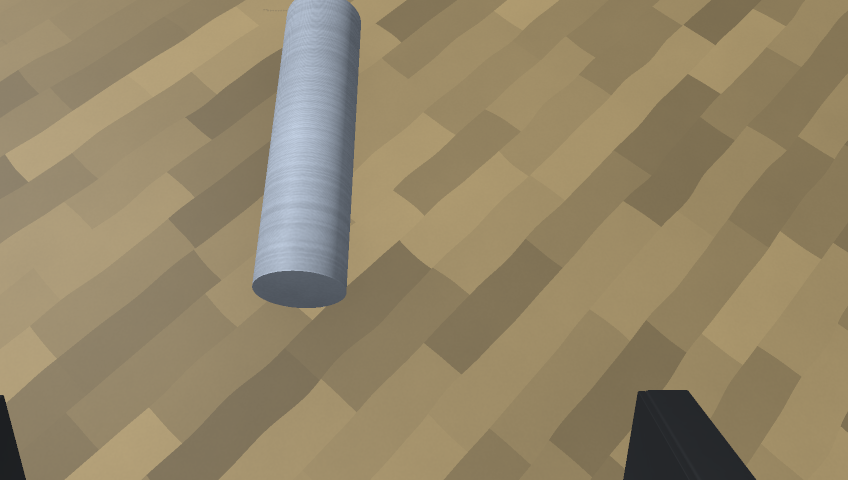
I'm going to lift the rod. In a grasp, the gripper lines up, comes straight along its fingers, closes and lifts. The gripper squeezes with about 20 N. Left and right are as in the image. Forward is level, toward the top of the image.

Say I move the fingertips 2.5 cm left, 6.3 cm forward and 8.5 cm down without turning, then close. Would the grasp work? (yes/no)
no

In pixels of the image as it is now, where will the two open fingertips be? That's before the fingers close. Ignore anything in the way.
(145, 271) and (416, 272)
